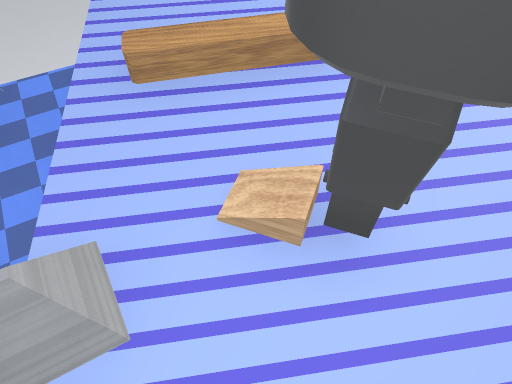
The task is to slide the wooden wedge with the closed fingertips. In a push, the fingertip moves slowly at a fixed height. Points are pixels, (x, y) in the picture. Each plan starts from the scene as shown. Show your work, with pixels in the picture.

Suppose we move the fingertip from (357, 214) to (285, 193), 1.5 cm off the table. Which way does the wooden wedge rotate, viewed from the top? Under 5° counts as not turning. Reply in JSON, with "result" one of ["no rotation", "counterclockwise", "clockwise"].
Center of mass: (279, 201)
The line of the push goes through the center of mass.
That leaves almost no lever to turn it.
Answer: {"result": "no rotation"}

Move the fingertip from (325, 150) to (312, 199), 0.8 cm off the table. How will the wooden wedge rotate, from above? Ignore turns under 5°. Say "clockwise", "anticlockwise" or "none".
Center of mass: (279, 201)
Looking along the push, its line passes 1.5 cm left of the center of mass.
Pushing on the left turns it clockwise.
Answer: clockwise

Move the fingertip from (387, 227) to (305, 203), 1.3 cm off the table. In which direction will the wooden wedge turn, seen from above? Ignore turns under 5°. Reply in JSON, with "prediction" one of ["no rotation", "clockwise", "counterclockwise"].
Center of mass: (279, 201)
The line of the push goes through the center of mass.
That leaves almost no lever to turn it.
Answer: {"prediction": "no rotation"}
